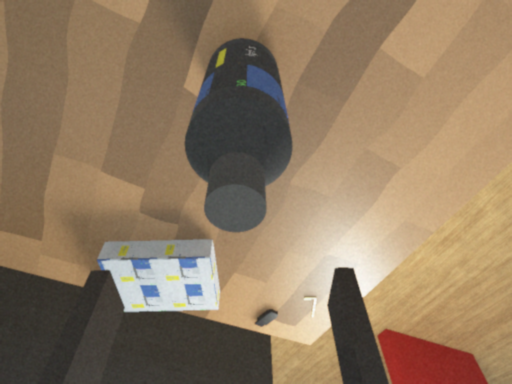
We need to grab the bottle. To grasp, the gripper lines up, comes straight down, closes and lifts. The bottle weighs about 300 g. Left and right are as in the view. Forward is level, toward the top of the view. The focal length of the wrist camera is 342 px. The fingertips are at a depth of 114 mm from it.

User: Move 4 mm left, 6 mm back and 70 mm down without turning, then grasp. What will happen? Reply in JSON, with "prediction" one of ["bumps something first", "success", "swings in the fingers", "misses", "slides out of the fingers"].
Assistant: {"prediction": "success"}
